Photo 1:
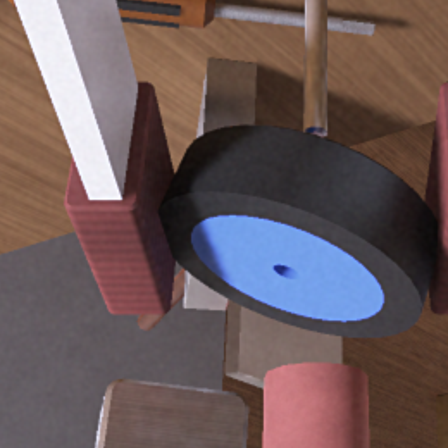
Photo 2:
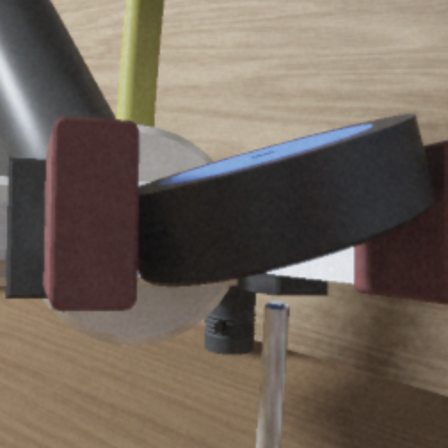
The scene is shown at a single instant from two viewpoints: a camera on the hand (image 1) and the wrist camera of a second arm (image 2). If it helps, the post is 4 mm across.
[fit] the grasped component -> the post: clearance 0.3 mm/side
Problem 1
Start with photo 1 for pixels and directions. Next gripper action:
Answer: Tilt the grasped component's tail end 18° right and 4° away from the camera, pivoting on its leading end. Move the grasped component 4.0 mm toward the camera. Then push it straight on.
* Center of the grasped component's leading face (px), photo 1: [312, 205]
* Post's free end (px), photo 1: [315, 136]
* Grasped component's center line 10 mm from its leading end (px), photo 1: [292, 256]
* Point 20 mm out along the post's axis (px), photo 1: [314, 245]
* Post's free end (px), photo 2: [277, 302]
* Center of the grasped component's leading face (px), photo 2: [286, 237]
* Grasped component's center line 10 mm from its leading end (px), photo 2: [269, 173]
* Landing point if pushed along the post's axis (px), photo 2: [282, 308]
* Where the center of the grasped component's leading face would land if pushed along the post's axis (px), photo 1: [312, 147]

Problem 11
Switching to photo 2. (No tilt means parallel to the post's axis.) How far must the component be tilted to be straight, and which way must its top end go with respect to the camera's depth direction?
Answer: 2 degrees, top end away from the camera

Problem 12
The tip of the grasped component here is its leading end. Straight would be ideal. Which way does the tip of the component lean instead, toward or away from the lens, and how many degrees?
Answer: Away from the lens, 2°
